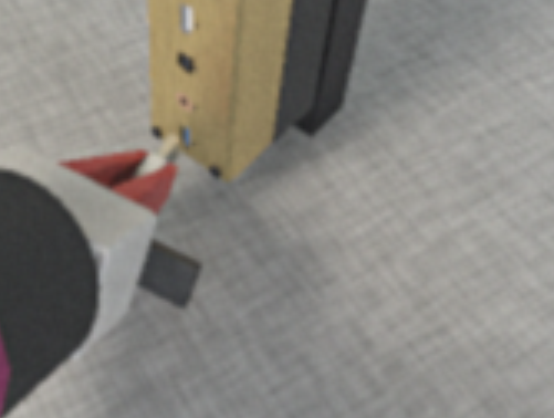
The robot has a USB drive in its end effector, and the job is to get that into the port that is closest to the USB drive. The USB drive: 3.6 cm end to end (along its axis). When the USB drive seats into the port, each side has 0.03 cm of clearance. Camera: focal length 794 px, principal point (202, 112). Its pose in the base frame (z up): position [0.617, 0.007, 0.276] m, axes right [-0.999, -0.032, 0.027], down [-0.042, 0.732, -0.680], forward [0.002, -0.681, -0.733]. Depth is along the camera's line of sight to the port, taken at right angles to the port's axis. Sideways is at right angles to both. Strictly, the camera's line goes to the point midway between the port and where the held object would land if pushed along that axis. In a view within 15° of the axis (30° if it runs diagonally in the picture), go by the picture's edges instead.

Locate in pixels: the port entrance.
(183, 136)

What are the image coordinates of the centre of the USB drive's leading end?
(175, 143)

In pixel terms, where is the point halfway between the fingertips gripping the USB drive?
(155, 173)

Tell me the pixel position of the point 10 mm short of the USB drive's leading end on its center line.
(162, 161)

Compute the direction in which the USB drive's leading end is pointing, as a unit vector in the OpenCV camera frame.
[0.49, -0.70, 0.52]

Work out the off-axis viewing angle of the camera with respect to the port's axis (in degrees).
59.9

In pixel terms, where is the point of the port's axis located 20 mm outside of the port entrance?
(150, 165)

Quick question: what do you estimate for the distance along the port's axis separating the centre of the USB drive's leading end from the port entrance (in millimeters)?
5.0

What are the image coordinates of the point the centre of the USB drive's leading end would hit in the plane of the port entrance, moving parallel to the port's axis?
(183, 136)

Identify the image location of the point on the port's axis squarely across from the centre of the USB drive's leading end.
(175, 143)

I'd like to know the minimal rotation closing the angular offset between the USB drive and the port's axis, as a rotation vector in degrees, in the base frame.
[5, -4, -11]

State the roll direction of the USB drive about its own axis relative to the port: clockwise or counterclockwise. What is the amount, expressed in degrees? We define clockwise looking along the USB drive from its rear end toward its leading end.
Hard to tell from this view: somewhere between 14.0° clockwise and 38.0° counterclockwise. A closer look or another angle would help.

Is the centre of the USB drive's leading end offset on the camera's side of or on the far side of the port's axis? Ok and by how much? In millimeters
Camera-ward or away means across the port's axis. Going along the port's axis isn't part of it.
Can't tell exactly from this view: somewhere between 6.0 mm to the camera's side and 6.0 mm to the far side. A closer look or another angle would help.

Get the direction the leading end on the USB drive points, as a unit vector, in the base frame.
[-0.46, -0.88, 0.10]

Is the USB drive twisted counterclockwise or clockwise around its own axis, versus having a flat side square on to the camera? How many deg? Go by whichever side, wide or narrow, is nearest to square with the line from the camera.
Unclear from this view: somewhere between 2.0° counterclockwise and 53.0° counterclockwise. A closer look or another angle would help.

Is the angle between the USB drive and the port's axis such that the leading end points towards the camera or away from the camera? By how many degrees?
Unclear from this view: probably between 23.0° towards and 7.0° away. I'd look again from closer, or from another side.
